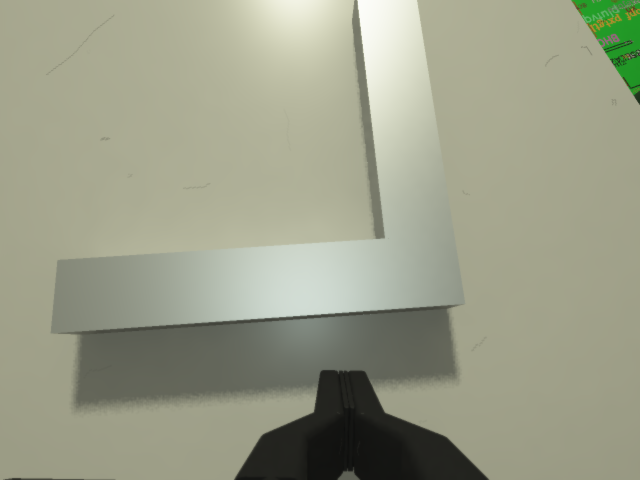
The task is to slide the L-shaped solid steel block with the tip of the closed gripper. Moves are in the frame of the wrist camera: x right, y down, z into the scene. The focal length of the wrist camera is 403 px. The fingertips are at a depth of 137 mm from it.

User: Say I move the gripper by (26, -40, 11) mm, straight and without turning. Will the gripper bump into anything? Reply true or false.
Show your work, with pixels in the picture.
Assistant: Path of the gripper's tip: (342, 397) to (412, 277)
Height above the table: 15 mm to 15 mm
After 24 mm, a finger hits the L-shaped solid steel block at (360, 311).
Answer: true

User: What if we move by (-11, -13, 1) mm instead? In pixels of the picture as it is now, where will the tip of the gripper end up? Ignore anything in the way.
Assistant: (311, 357)

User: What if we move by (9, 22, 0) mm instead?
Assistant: (369, 460)
